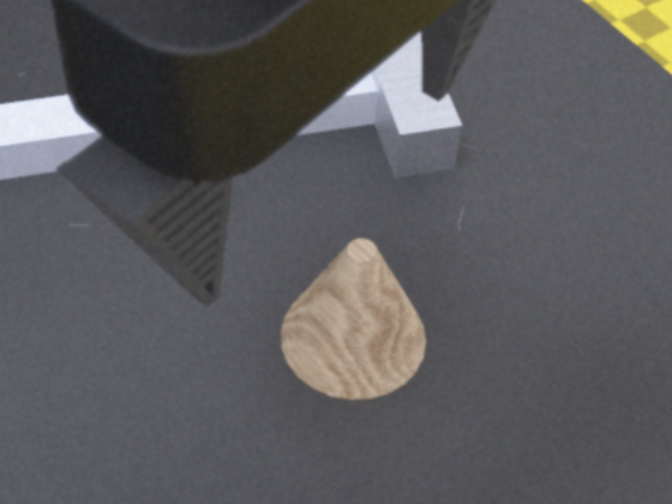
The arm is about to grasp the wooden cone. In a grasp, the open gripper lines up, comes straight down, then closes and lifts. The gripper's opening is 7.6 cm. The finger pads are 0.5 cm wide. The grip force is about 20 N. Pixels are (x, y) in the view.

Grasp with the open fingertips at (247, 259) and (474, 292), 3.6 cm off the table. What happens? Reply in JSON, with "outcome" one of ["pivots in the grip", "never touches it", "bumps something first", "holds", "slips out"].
{"outcome": "holds"}
